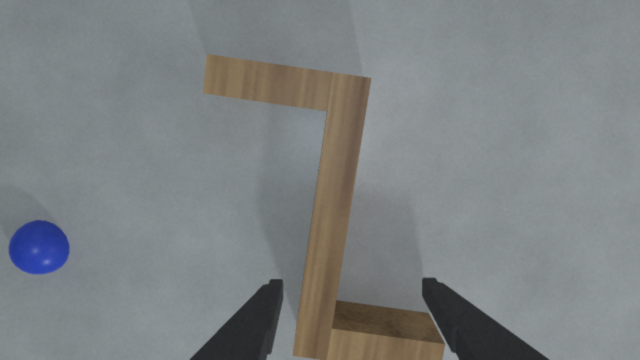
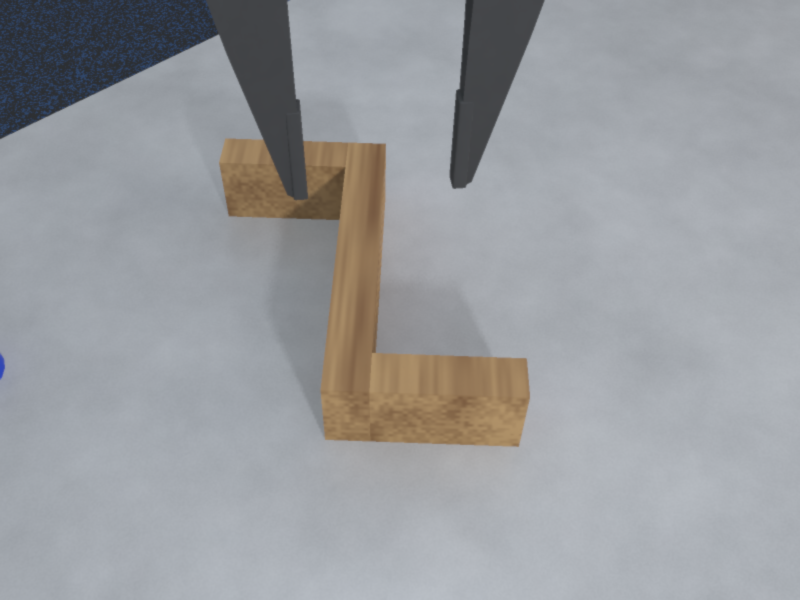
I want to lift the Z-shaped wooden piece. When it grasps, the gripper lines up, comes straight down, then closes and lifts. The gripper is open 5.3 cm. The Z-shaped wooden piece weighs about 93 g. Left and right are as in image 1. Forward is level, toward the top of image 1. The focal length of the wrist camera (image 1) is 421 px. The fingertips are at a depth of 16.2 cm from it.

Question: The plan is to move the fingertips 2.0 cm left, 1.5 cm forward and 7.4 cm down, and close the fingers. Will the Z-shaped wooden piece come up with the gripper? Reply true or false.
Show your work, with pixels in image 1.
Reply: Open fingertips: (259, 207) and (355, 206)
Their height above the table: 0.5 cm
Way in: clear.
The fingers overlap it by 2.9 cm from their tips.
Width at the pads: 1.7 cm
Once gripped, the pads press on it about 5° from head-on.
Weight: about 93 g
Center of mass: (329, 216), 0.2 cm horizontally from the middle of where it's gripped
The pads can hold that.
Answer: true

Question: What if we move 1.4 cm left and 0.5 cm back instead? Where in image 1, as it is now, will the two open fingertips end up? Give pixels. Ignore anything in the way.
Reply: (247, 300) and (385, 299)

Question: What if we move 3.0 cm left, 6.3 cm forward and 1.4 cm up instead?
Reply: (186, 125) and (348, 122)

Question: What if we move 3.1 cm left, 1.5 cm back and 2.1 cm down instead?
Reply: (218, 300) and (338, 299)
